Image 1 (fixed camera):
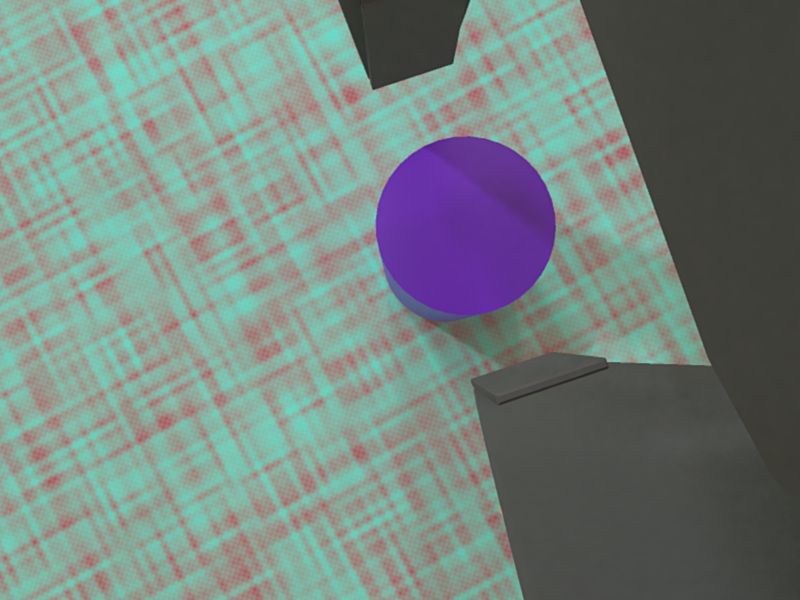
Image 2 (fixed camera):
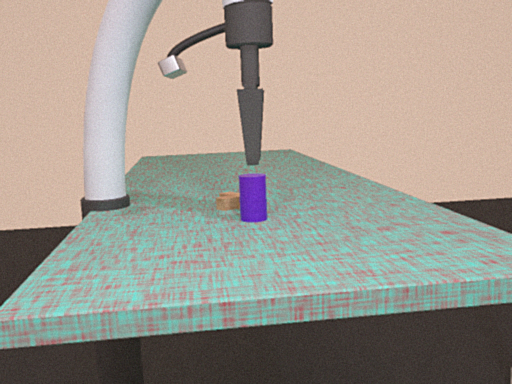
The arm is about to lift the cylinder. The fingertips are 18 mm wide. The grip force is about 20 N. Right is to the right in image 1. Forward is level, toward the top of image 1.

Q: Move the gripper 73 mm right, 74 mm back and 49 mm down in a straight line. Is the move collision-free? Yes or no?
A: No
